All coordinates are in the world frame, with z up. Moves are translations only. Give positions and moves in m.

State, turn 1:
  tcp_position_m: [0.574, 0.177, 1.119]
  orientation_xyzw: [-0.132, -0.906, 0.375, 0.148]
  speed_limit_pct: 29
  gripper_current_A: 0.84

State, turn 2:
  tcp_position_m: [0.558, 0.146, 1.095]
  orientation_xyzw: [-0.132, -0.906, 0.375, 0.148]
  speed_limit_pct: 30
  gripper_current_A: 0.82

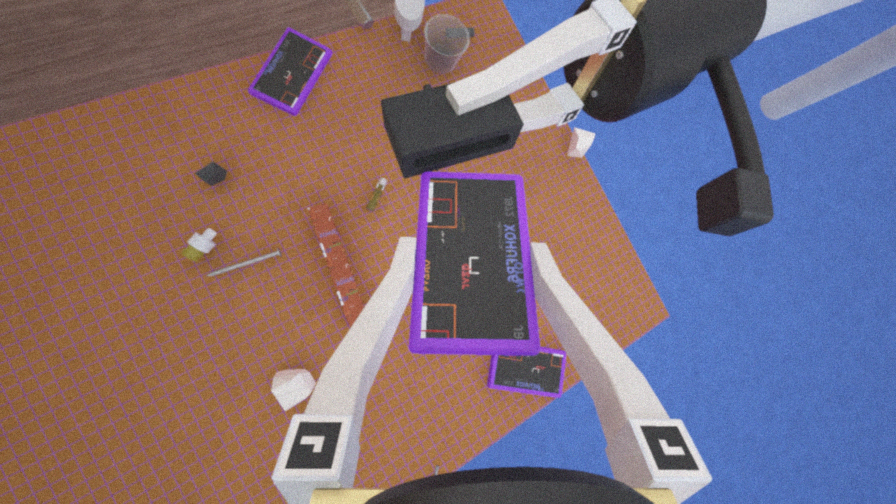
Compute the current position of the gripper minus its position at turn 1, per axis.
[-0.016, -0.031, -0.024]
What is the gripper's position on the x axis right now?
0.558
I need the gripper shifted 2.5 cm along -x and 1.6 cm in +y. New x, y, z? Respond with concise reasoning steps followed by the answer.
Now at [0.558, 0.146, 1.095]
Move by [-0.025, 0.016, 0.000]
x: 0.558 - 0.025 = 0.533
y: 0.146 + 0.016 = 0.162
z: 1.095 + 0.000 = 1.095
So: [0.533, 0.162, 1.095]
